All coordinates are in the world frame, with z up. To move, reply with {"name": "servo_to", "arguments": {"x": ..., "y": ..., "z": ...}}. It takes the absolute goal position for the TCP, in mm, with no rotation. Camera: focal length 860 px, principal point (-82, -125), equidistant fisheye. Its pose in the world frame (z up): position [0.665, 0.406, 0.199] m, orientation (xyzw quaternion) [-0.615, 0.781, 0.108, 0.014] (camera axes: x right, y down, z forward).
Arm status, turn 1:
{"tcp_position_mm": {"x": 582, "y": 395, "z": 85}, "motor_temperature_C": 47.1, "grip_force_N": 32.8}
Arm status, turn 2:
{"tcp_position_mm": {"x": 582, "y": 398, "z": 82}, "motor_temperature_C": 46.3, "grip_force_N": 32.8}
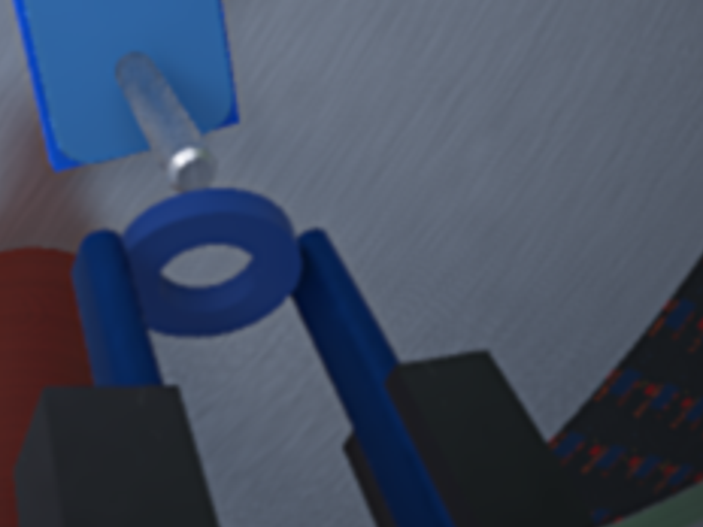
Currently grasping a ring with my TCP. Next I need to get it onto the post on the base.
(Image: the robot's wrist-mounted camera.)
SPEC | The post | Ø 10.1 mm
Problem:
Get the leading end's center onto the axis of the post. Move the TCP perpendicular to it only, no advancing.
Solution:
{"name": "servo_to", "arguments": {"x": 582, "y": 393, "z": 81}}
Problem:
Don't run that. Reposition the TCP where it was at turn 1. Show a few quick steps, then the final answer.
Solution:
Now at {"x": 582, "y": 398, "z": 82}
Move by {"x": 0, "y": -3, "z": 3}
x: 582 + 0 = 582
y: 398 - 3 = 395
z: 82 + 3 = 85
So: {"name": "servo_to", "arguments": {"x": 582, "y": 395, "z": 85}}
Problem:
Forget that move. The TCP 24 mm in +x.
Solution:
{"name": "servo_to", "arguments": {"x": 606, "y": 398, "z": 82}}
